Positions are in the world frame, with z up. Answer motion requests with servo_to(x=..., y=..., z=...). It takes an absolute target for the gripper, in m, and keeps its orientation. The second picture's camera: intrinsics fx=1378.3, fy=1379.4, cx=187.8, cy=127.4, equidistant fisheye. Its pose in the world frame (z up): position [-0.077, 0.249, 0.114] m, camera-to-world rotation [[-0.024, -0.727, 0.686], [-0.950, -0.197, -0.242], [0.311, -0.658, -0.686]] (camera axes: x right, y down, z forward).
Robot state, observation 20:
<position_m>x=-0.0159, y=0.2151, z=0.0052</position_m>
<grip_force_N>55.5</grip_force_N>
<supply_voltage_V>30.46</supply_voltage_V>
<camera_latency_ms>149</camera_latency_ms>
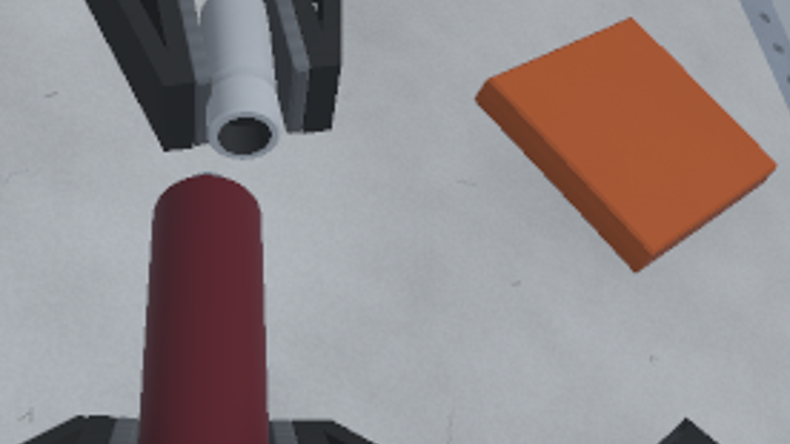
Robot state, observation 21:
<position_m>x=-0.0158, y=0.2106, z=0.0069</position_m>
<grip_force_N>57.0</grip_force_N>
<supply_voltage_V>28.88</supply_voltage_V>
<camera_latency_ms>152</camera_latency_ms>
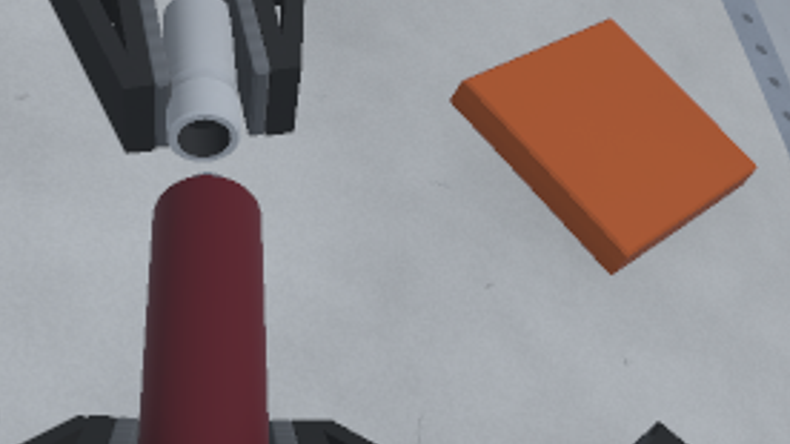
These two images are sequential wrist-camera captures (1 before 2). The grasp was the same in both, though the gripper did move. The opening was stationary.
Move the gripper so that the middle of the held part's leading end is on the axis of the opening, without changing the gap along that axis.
servo_to(x=-0.0158, y=0.2106, z=0.0069)

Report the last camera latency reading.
152 ms
